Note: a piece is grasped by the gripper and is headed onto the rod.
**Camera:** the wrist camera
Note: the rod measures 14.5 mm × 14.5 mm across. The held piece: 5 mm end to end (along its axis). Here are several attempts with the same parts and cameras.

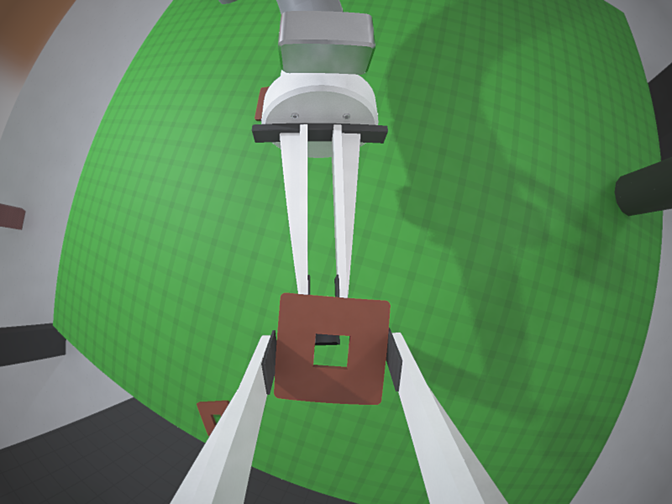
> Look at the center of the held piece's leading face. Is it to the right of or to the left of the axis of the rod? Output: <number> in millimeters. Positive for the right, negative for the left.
2

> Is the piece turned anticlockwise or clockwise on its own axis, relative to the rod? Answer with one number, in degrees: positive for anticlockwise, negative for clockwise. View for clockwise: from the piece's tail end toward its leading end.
-6

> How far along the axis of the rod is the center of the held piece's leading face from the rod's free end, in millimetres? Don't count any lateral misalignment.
Can't tell exactly from nearly end-on: roughly 10 to 26 mm. A look from the side would help.

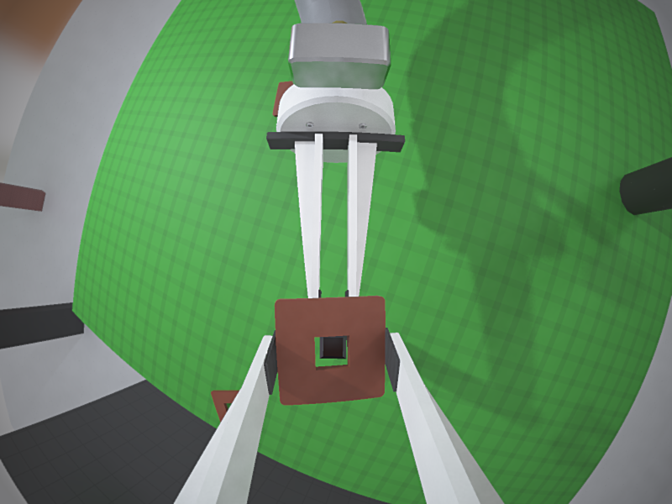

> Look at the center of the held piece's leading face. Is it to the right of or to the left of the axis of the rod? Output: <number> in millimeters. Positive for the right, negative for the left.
-1

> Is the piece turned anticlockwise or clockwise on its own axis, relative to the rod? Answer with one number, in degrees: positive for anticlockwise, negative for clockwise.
2

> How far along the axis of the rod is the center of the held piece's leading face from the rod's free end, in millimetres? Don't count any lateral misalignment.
Can't tell exactly from nearly end-on: roughly 17 to 33 mm. A look from the side would help.

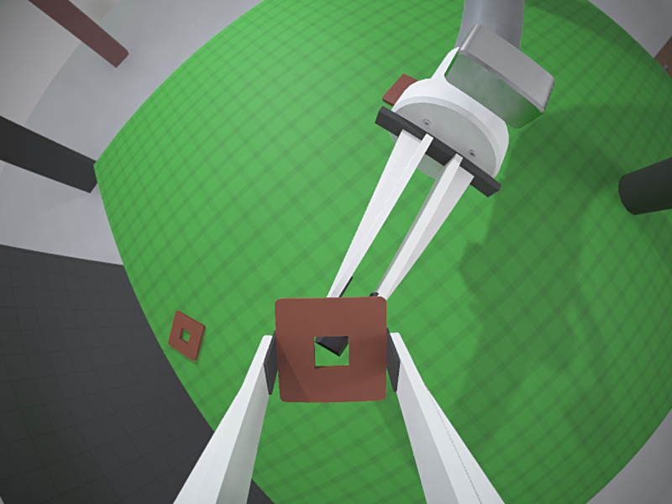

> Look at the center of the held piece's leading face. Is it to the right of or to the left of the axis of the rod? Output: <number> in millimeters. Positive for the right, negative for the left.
-2

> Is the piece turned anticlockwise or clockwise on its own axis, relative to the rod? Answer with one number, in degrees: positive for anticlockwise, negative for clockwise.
33

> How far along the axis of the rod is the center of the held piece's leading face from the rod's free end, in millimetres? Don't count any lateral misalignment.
Can't tell exactly from nearly end-on: roughly 4 to 19 mm. A look from the side would help.
